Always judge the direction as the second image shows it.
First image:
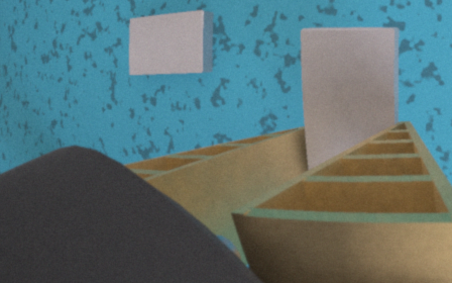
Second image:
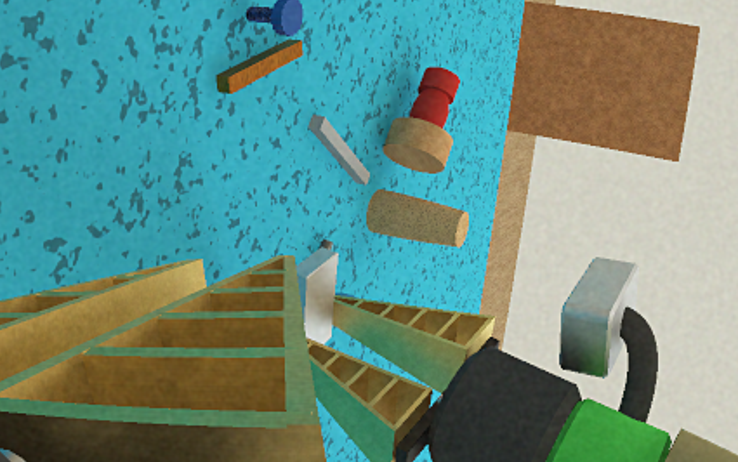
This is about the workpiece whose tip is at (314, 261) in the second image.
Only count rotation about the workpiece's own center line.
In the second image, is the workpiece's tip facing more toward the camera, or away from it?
toward
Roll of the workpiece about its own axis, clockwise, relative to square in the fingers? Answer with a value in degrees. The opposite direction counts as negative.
-7
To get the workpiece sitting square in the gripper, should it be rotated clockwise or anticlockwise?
clockwise
